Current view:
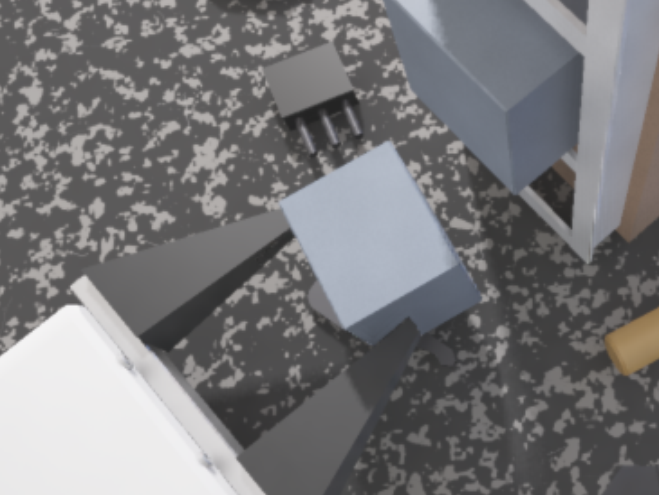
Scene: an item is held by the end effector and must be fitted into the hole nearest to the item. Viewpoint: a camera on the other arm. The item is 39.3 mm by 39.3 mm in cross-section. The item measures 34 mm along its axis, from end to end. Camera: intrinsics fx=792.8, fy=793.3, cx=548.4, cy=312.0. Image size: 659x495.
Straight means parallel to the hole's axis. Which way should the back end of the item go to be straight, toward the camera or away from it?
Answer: Toward the camera, by 10°.
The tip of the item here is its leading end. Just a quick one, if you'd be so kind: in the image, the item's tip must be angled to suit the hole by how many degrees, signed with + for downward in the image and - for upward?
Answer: -10°
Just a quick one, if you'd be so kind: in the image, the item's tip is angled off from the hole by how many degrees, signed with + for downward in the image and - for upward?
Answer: +10°
